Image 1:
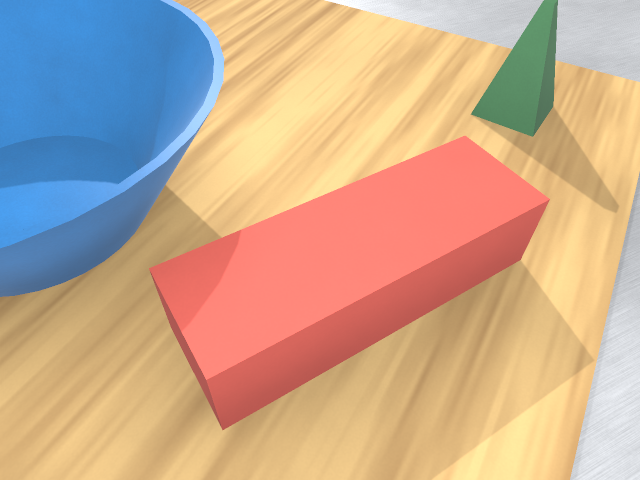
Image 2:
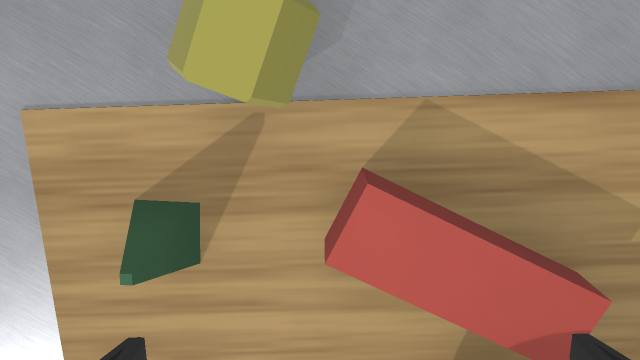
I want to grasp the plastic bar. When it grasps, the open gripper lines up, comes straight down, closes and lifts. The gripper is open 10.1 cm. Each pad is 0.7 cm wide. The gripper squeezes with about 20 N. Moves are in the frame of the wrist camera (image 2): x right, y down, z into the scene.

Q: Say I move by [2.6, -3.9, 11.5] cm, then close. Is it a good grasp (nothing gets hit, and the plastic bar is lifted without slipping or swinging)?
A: No

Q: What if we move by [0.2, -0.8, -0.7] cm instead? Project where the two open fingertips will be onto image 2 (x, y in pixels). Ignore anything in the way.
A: [146, 325] and [597, 321]

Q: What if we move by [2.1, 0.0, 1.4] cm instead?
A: [243, 332] and [623, 328]

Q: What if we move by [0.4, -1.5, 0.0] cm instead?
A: [161, 285] and [585, 282]

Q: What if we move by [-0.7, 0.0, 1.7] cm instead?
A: [141, 328] and [512, 325]

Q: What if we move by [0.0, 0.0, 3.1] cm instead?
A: [181, 315] and [518, 312]
